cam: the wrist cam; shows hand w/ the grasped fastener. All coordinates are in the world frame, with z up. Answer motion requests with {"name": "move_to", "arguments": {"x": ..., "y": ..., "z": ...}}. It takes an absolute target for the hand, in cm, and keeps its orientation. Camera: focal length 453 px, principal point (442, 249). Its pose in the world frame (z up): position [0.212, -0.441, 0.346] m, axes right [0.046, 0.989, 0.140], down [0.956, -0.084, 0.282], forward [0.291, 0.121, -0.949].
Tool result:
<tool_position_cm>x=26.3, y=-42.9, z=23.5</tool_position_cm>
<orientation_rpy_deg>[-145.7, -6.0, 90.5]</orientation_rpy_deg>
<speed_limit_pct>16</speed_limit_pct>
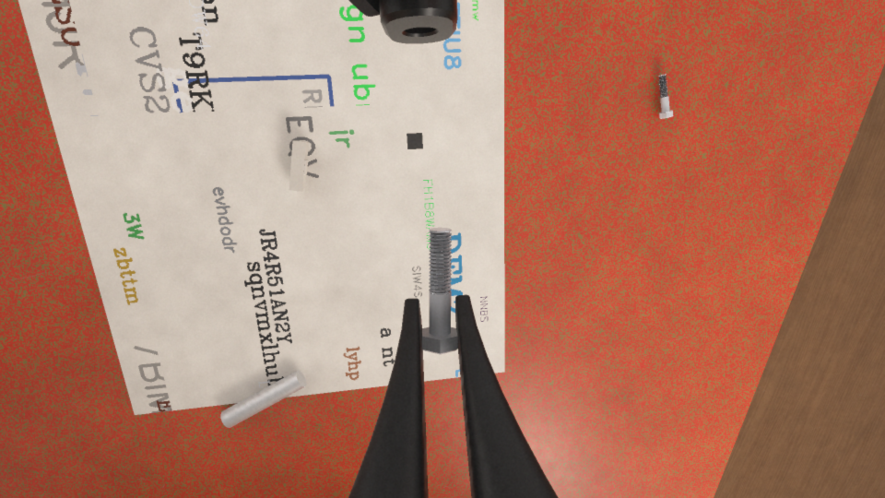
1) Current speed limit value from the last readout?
16%
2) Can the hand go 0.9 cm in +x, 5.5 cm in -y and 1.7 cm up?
{"name": "move_to", "arguments": {"x": 27.2, "y": -48.4, "z": 25.2}}
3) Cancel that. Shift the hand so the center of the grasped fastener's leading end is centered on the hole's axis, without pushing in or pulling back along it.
{"name": "move_to", "arguments": {"x": 26.3, "y": -43.1, "z": 23.5}}
